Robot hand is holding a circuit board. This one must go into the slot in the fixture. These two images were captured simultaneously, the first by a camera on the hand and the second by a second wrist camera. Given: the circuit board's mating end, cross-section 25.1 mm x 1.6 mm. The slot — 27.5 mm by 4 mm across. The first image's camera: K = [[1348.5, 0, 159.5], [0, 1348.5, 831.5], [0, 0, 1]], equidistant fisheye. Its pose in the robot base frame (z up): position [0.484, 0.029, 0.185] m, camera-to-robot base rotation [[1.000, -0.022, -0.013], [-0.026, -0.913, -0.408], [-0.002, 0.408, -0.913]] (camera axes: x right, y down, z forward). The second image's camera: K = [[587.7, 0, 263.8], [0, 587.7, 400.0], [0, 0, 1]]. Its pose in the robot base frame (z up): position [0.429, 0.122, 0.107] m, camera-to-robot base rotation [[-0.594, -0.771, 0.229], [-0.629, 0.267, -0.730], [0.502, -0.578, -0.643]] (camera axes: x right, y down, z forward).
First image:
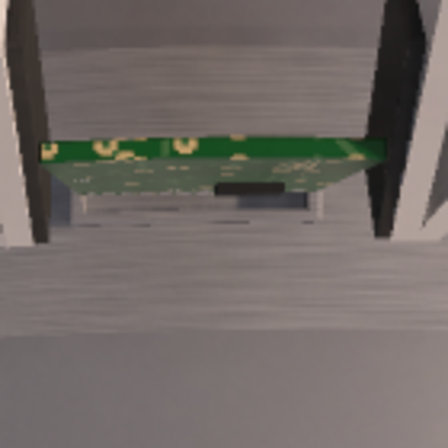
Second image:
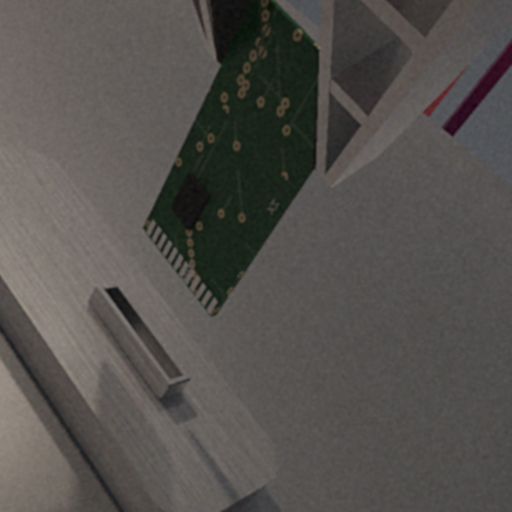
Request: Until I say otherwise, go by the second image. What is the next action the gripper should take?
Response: It's lined up and straight, so guide it straight in.
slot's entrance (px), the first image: (196, 194)
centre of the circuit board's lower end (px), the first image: (197, 185)
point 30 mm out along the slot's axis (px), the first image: (203, 179)
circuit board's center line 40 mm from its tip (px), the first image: (209, 157)
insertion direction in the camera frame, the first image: [0.00, -0.41, 0.91]
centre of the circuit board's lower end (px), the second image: (178, 271)
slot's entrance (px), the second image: (142, 331)
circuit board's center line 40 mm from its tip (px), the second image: (278, 95)
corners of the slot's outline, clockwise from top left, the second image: (103, 288), (117, 286), (183, 375), (170, 379)
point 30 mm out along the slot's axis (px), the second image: (199, 230)
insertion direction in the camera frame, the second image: [-0.50, 0.58, 0.64]
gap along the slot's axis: 19.2 mm
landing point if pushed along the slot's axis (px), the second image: (143, 332)
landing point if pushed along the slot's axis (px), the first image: (193, 194)
